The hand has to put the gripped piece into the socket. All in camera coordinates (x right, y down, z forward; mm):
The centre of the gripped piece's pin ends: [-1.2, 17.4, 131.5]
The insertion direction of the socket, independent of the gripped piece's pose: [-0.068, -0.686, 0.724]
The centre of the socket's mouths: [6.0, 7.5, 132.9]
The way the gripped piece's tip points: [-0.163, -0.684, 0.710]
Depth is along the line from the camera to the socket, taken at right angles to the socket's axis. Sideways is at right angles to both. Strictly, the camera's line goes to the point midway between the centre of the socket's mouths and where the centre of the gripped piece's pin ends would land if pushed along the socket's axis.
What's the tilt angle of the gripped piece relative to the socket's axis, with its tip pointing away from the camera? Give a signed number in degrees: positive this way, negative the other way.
-0.9
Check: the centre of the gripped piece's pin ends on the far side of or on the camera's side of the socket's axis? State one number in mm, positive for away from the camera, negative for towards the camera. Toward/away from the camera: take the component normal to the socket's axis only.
5.6
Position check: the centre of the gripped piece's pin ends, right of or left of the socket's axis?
Left
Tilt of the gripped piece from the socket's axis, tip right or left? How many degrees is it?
Left, 5.4 degrees
